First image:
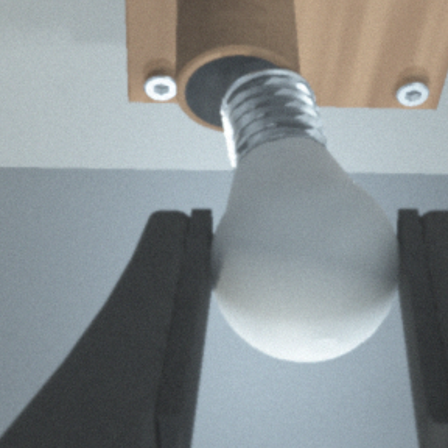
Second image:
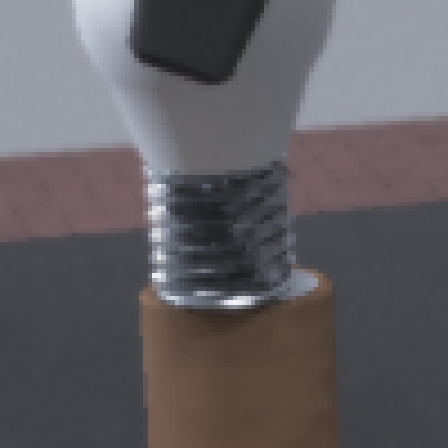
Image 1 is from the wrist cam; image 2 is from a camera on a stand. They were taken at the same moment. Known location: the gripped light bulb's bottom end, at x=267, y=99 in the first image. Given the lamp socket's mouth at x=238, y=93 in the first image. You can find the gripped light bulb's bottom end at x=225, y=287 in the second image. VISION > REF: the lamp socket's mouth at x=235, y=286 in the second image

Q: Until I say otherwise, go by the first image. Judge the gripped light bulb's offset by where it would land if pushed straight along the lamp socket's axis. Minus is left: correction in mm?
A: -3.5 mm
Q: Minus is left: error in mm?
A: 3.5 mm
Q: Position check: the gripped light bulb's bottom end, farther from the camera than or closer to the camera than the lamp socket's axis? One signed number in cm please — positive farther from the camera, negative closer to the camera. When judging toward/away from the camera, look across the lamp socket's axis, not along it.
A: 0.04
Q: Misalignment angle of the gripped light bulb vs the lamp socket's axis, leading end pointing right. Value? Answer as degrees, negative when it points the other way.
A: -7
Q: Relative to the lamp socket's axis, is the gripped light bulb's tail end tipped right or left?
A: right
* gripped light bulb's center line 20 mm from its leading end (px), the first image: x=296, y=226
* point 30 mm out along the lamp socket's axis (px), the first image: x=245, y=297
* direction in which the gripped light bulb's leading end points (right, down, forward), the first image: [-0.19, -0.74, 0.64]
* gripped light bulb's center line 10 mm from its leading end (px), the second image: x=217, y=173
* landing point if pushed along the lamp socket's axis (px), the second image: x=225, y=297
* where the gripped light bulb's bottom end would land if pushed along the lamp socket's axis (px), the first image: x=266, y=94
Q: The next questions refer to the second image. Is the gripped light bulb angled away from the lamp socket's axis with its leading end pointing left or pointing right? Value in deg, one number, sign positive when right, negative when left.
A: 1
